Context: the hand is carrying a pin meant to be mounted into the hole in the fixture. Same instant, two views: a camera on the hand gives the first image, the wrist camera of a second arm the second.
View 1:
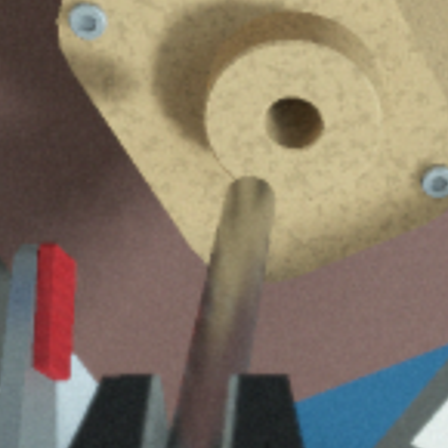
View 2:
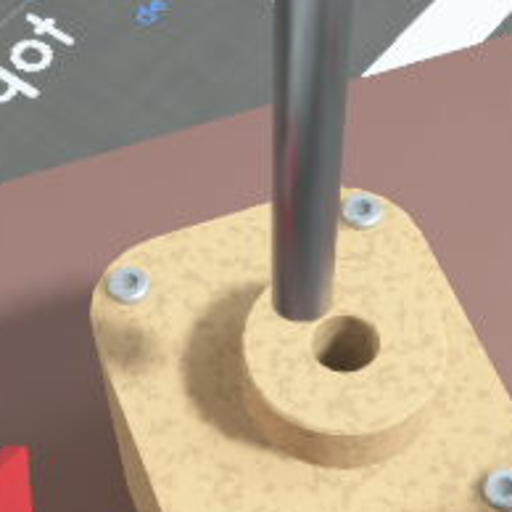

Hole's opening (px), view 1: (292, 124)
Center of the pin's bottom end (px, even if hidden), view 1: (250, 197)
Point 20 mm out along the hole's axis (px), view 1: (282, 216)
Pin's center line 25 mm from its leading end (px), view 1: (231, 295)
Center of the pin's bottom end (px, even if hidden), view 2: (301, 304)
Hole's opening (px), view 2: (343, 341)
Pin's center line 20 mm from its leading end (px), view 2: (308, 138)
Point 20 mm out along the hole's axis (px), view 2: (353, 221)
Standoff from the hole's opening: 11 mm
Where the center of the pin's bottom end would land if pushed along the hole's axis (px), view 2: (299, 365)
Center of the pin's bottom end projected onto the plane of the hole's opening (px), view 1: (257, 148)

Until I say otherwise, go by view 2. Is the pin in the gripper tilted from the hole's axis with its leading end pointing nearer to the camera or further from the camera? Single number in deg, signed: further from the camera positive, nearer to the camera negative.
-9

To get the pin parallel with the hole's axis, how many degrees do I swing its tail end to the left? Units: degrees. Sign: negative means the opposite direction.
0

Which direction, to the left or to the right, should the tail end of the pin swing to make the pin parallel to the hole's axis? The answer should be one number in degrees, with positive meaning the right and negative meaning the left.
0

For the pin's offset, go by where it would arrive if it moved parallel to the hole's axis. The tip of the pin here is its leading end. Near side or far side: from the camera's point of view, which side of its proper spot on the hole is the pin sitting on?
Near side

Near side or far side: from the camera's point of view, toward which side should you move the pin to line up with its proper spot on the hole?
Far side

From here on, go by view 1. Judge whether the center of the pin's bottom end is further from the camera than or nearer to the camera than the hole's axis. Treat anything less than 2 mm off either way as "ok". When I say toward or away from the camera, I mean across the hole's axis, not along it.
Further

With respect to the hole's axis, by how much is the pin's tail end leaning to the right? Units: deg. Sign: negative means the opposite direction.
-1
